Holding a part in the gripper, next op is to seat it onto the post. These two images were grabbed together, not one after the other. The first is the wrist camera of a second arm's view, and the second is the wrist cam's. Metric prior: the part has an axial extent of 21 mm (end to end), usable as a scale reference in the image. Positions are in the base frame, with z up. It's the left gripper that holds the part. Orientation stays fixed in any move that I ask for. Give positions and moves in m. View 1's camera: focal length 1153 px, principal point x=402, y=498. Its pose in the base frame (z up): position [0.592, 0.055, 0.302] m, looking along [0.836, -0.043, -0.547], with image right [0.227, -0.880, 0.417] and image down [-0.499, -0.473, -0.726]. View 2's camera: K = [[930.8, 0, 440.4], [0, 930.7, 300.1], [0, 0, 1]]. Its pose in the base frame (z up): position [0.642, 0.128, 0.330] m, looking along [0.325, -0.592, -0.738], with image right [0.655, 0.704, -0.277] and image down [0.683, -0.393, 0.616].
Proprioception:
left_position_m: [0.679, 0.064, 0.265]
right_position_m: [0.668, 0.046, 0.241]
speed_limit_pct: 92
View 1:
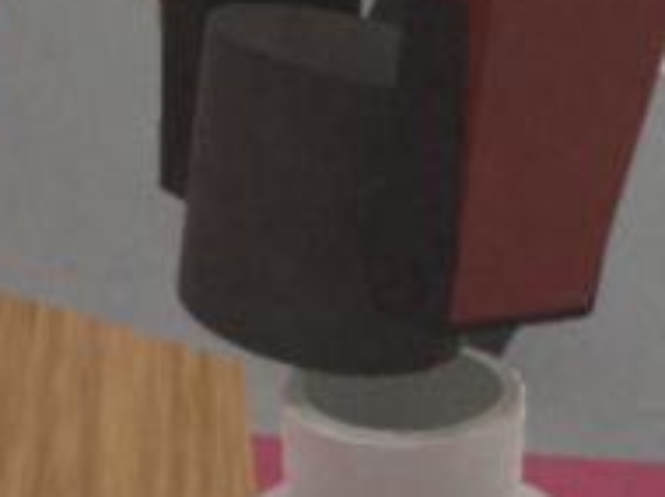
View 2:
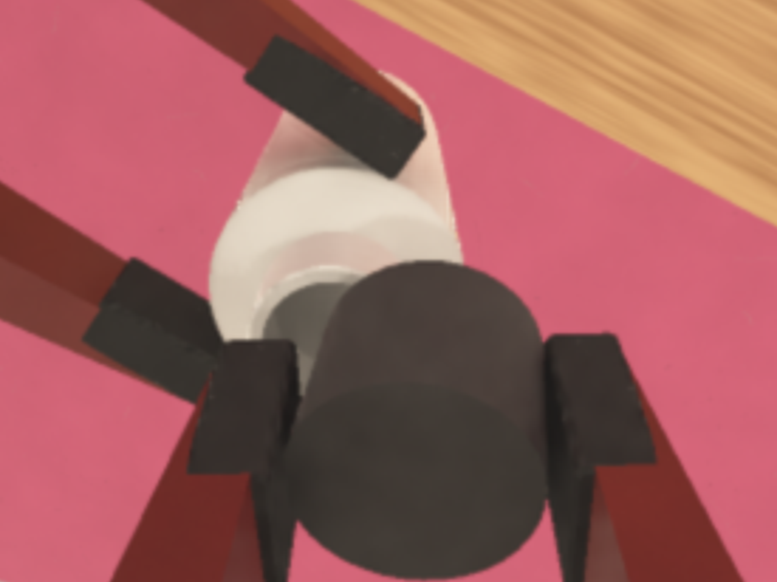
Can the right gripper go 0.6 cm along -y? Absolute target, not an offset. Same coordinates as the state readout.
[0.668, 0.040, 0.241]
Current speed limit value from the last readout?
92%
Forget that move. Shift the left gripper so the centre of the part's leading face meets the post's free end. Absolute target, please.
[0.672, 0.055, 0.266]
